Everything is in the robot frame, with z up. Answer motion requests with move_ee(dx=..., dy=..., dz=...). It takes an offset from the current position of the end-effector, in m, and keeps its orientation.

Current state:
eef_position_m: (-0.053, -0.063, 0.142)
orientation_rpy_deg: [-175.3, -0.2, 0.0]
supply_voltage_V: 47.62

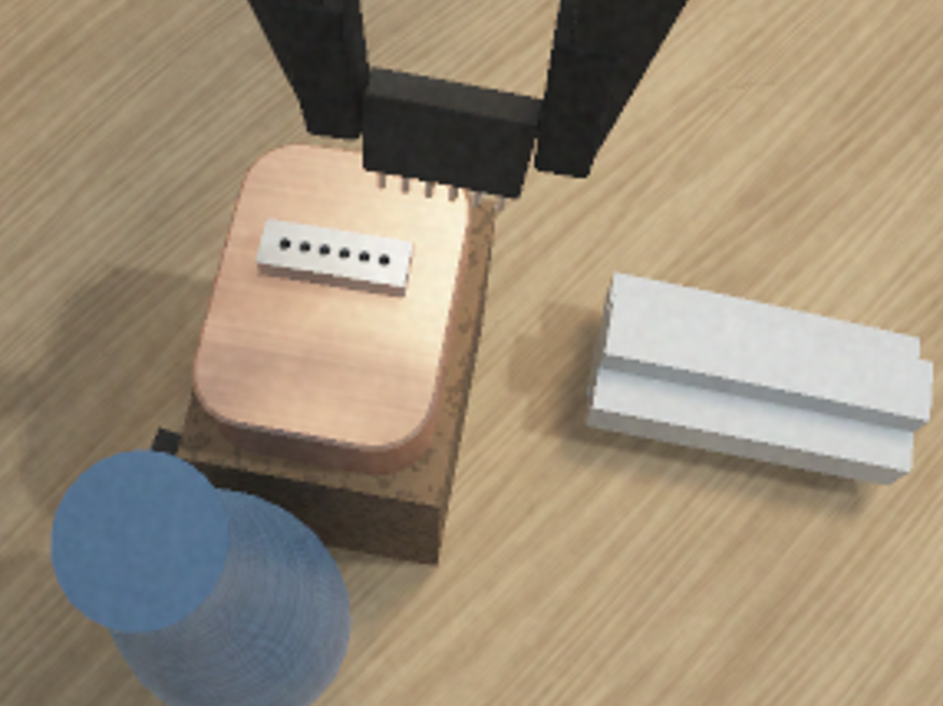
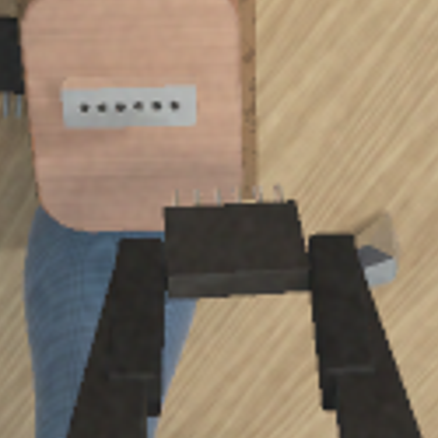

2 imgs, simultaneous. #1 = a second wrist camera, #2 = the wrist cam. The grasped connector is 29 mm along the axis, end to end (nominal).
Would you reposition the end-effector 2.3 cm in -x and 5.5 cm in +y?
move_ee(dx=-0.023, dy=0.055, dz=0.000)
